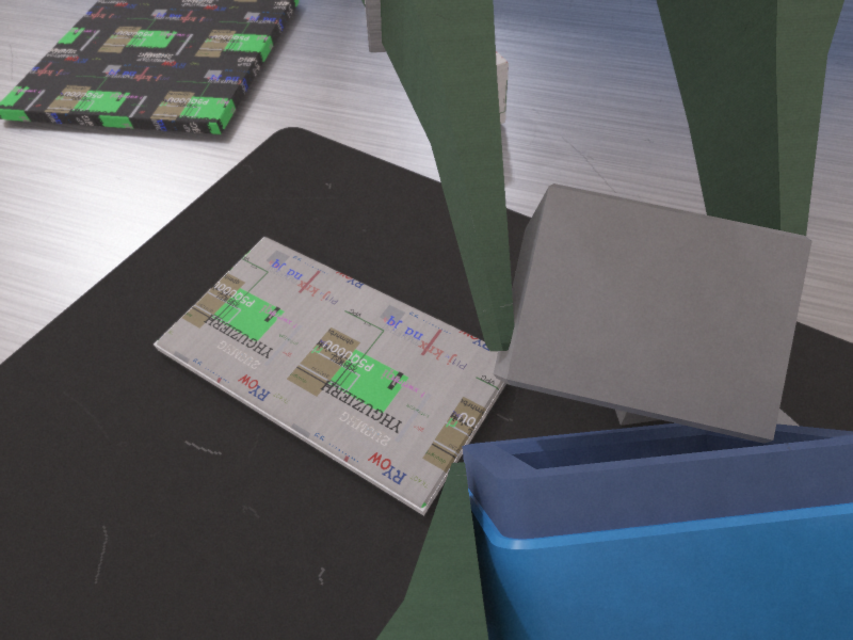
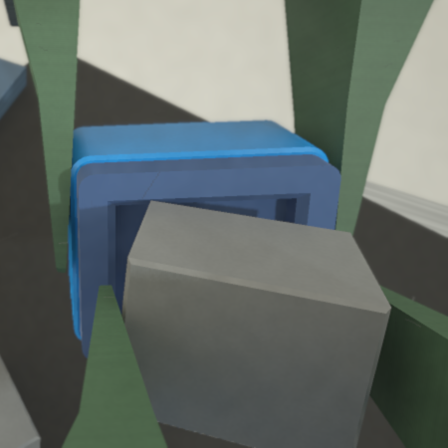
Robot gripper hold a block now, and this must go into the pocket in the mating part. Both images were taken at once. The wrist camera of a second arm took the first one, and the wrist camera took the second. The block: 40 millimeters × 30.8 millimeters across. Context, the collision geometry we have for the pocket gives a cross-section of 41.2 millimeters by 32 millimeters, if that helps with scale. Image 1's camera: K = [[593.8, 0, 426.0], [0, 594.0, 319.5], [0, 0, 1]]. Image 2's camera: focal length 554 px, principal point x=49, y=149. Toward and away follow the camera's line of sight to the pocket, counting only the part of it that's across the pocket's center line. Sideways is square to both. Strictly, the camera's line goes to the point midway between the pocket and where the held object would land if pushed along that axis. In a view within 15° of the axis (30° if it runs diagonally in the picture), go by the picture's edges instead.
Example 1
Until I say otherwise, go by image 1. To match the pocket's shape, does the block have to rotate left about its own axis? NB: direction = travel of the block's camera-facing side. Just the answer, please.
no
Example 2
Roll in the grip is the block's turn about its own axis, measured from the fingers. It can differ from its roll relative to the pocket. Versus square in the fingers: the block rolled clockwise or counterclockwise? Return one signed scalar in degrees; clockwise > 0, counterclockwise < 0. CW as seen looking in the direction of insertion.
+6
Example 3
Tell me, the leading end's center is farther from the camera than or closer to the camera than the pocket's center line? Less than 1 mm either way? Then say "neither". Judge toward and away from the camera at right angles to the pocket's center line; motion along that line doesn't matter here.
closer
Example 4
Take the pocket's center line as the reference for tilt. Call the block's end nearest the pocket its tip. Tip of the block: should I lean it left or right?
Right.
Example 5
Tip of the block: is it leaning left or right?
Left.
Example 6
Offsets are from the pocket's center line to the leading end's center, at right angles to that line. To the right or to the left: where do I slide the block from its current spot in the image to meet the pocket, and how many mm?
To the right, 4 mm
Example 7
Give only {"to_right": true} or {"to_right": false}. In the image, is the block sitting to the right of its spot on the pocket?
{"to_right": false}
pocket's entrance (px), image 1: x=638, y=441
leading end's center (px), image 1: x=610, y=406
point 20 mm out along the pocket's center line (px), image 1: x=623, y=329
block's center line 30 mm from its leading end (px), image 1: x=644, y=240
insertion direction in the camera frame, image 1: [0.09, 0.99, -0.11]
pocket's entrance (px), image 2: x=205, y=268
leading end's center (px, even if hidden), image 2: x=235, y=280
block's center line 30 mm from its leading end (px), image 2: x=236, y=359
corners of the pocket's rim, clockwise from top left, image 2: x=116, y=209, x=300, y=201, x=287, y=324, x=116, y=331
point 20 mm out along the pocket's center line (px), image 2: x=233, y=320
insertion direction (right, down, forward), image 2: [-0.01, -0.30, 0.95]
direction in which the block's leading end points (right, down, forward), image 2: [0.30, -0.23, 0.93]
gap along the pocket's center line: 7 mm
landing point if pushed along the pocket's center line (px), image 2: x=225, y=264
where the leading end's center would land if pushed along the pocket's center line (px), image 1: x=614, y=445
